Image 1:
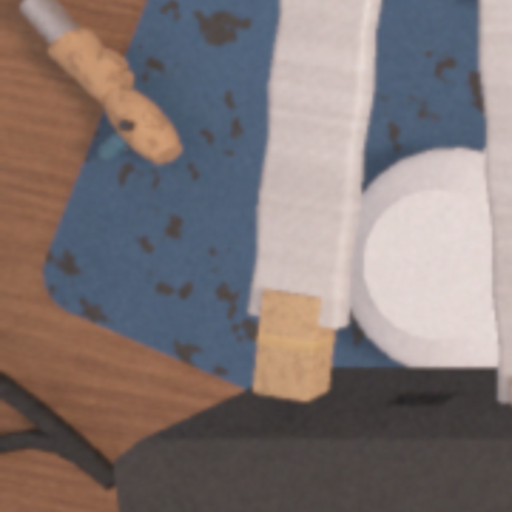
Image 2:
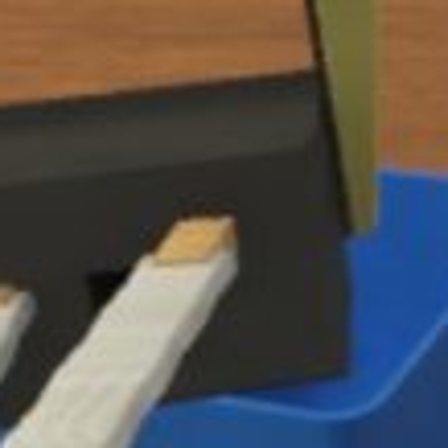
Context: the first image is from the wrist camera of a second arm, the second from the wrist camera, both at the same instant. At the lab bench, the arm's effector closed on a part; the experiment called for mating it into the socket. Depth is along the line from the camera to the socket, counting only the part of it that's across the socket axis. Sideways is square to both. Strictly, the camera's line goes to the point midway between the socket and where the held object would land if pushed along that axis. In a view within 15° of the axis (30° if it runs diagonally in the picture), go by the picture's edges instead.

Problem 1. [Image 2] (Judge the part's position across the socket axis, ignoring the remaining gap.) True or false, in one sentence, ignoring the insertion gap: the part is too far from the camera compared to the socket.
False, it is not too far from the camera.
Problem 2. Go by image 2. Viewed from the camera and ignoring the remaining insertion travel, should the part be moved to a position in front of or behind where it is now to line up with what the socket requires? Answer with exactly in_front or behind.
behind
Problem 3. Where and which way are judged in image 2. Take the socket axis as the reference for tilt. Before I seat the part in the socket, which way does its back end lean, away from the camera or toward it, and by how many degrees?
Away from the camera, by 5 degrees.
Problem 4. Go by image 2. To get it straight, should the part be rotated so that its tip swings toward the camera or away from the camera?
Away from the camera
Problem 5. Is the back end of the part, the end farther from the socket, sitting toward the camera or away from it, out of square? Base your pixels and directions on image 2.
Away from it
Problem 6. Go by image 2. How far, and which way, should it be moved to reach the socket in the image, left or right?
7.2 mm left
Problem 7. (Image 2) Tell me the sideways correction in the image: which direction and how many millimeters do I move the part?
Left, 7.2 mm
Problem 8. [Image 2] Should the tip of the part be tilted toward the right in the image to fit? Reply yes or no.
no
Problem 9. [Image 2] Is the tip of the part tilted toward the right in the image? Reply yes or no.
yes
